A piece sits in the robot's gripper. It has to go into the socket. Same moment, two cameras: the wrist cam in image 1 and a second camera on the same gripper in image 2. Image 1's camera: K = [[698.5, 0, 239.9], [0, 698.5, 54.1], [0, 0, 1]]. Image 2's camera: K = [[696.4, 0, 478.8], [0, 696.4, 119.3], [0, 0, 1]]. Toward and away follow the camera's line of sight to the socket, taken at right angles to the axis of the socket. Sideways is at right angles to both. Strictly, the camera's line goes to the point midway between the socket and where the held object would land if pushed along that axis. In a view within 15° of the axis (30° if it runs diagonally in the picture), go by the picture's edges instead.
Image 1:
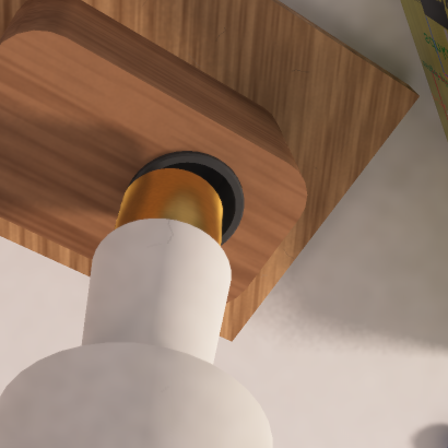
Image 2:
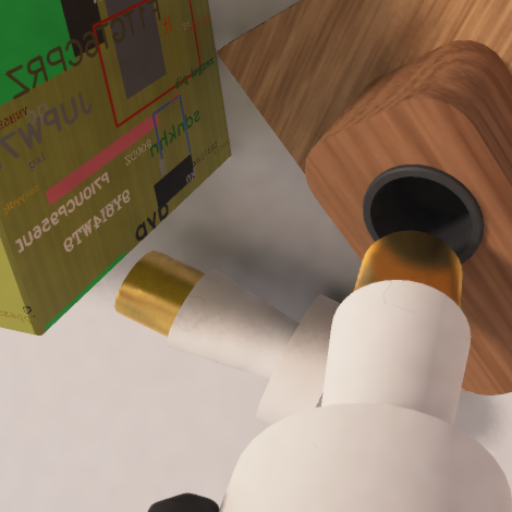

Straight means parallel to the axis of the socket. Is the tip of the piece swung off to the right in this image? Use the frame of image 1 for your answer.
Yes.

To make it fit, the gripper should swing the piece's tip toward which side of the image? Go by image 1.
Left

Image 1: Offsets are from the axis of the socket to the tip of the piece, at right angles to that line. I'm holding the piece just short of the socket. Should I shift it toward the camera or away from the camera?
I should shift it away from the camera.

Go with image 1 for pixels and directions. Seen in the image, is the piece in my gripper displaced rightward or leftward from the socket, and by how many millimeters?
Leftward, 2.2 mm

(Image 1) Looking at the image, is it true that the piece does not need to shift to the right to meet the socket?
No

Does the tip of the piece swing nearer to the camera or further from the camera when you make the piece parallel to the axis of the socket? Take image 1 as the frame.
Further

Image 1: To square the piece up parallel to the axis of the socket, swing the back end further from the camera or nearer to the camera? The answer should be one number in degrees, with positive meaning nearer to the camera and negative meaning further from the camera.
6

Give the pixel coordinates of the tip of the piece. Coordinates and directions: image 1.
(172, 208)

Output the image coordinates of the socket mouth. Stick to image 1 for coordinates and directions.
(184, 208)

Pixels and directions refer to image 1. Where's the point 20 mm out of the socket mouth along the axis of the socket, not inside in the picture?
(193, 271)

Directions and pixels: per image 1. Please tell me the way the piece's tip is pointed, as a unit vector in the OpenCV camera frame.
[0.02, -0.43, 0.90]

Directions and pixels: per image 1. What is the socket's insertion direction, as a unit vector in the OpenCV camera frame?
[-0.15, -0.32, 0.94]

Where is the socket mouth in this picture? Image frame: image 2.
(420, 222)

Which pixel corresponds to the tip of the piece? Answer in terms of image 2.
(412, 270)

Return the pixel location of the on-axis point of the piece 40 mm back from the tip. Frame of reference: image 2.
(379, 462)

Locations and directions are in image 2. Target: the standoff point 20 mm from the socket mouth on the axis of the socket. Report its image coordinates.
(385, 293)

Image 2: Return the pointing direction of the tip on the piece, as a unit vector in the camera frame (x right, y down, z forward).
[0.02, -0.43, 0.90]

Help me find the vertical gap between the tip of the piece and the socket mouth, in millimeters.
7.3 mm

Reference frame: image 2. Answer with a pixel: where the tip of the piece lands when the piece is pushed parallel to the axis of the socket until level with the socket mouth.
(423, 245)

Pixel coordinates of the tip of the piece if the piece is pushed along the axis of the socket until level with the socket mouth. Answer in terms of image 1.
(170, 187)
